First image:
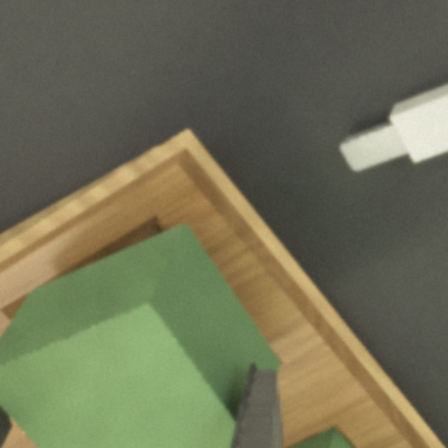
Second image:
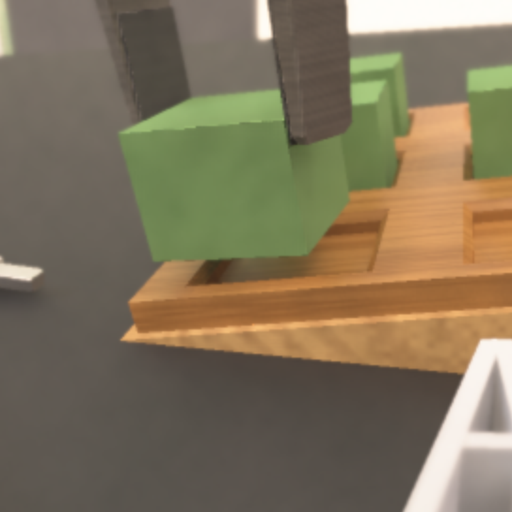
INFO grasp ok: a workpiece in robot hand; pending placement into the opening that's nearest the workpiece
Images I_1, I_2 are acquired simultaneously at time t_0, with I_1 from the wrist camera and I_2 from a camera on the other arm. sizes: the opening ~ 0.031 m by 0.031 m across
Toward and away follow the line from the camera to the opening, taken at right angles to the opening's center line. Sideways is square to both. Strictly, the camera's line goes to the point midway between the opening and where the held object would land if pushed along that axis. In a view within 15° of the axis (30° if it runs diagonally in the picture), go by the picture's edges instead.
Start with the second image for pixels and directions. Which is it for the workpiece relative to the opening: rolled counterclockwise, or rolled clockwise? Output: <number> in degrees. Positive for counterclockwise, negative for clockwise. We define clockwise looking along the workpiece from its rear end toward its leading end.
-7

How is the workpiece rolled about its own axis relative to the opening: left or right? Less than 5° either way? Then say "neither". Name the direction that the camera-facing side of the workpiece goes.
left

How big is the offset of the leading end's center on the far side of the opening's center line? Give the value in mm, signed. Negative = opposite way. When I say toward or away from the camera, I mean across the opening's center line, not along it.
0

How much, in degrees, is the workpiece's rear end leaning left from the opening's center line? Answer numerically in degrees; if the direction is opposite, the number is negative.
0

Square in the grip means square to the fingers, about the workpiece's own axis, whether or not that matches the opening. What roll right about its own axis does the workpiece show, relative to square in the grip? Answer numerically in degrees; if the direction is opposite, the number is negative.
25
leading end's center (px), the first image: (158, 326)
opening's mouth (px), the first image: (144, 336)
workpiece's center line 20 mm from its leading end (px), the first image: (126, 401)
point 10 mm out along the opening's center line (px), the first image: (128, 371)
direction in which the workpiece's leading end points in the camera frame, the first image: [0.01, -0.52, 0.85]
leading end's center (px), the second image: (257, 229)
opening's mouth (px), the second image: (295, 244)
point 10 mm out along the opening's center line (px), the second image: (286, 195)
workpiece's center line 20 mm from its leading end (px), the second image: (236, 126)
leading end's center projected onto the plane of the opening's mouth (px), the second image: (262, 251)
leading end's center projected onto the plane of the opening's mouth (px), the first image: (164, 312)
